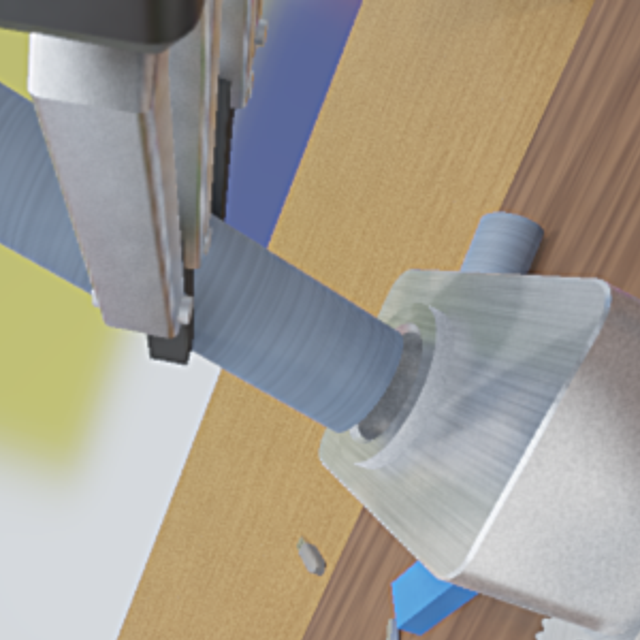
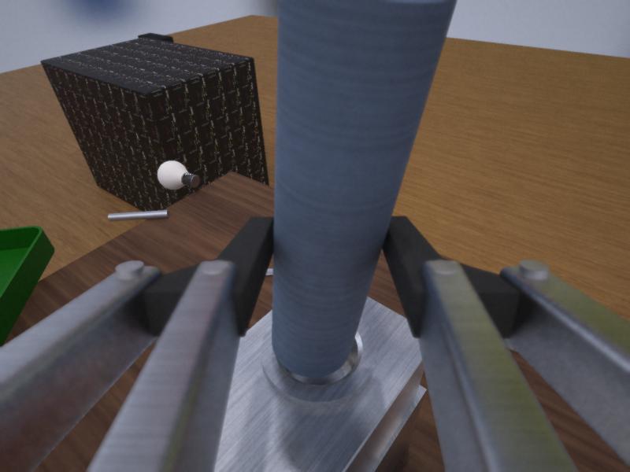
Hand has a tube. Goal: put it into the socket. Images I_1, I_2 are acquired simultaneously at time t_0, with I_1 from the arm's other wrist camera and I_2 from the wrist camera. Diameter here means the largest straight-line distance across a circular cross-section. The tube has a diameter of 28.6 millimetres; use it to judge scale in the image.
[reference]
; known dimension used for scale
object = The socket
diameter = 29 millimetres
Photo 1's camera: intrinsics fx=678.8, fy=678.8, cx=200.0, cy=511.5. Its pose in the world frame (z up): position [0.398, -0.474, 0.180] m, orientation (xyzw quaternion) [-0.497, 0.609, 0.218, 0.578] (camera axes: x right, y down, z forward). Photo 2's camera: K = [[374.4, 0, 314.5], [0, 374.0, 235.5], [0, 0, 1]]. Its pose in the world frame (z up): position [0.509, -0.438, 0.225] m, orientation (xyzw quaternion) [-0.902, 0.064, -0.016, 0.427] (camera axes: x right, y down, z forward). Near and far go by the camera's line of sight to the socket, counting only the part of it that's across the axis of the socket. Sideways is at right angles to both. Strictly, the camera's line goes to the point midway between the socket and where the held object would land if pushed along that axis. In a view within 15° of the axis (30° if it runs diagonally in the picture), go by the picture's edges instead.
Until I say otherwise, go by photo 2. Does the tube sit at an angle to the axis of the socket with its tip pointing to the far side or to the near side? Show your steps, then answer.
Tip at (311,338)
50 mm back along its center line: (327,237)
If it were straight, that would be at (306,228)
The difference has a component of 8.5 px to the near side
At about 2.35 px/mm, that's 8.5 / 2.35 = 3.6 mm
Its rear end leans asin(3.6 / 50) = 4° that way, so its tip points to the far side
Answer: Far side
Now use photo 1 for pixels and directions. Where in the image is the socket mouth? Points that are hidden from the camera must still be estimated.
(382,384)
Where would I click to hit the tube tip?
(364,381)
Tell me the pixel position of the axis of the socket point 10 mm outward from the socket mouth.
(348,370)
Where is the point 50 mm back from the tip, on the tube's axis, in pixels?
(189,278)
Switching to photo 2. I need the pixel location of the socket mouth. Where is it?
(318,345)
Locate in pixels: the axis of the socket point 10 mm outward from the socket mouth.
(318,329)
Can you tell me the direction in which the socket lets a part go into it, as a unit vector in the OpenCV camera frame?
[0.03, 0.77, 0.64]
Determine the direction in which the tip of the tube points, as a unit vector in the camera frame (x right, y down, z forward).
[-0.09, 0.72, 0.68]
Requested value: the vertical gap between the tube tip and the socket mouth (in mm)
5.8 mm
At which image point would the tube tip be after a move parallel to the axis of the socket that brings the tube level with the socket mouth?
(312,348)
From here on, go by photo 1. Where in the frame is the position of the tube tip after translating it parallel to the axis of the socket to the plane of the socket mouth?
(384,389)
